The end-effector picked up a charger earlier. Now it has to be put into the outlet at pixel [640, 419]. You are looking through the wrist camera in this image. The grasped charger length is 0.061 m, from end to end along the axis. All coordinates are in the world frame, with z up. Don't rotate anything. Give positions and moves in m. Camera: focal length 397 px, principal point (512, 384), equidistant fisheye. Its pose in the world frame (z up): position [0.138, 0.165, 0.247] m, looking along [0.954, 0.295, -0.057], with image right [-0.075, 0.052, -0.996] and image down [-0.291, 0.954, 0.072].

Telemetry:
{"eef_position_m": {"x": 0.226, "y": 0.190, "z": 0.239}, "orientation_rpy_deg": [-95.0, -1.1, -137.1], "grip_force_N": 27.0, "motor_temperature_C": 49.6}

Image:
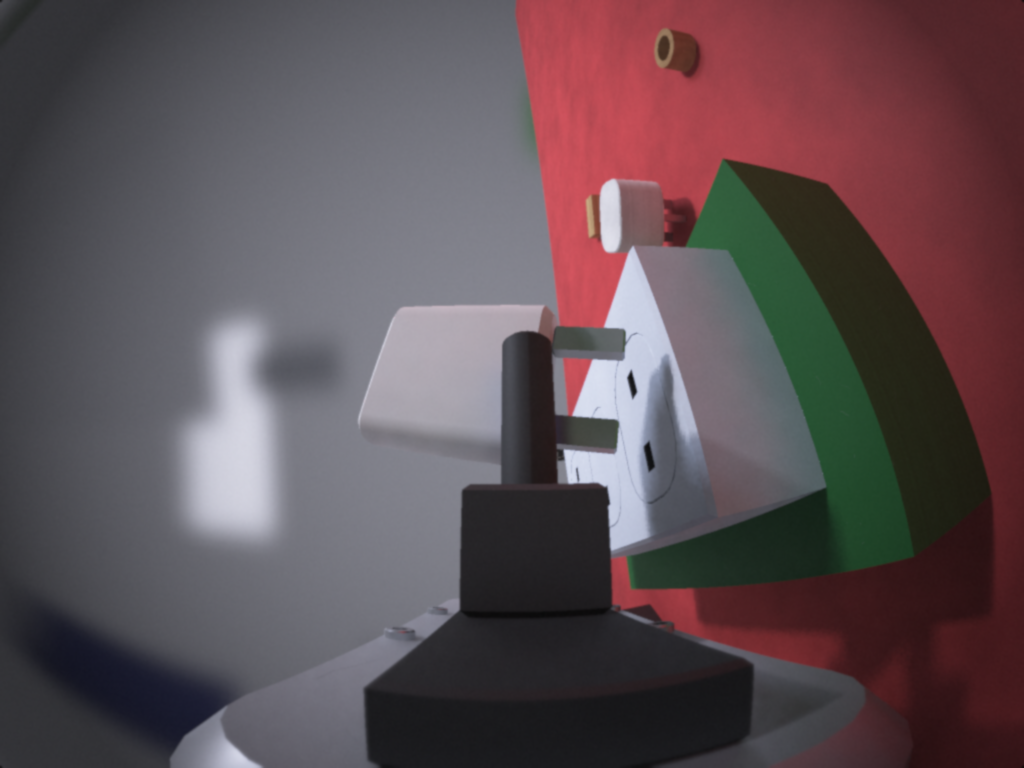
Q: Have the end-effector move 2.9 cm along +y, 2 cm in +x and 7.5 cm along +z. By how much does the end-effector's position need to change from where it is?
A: {"x": 0.020, "y": 0.029, "z": 0.075}

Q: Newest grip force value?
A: 27.0 N

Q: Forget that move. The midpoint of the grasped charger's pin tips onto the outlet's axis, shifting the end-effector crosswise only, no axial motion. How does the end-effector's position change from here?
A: {"x": 0.018, "y": 0.016, "z": 0.000}
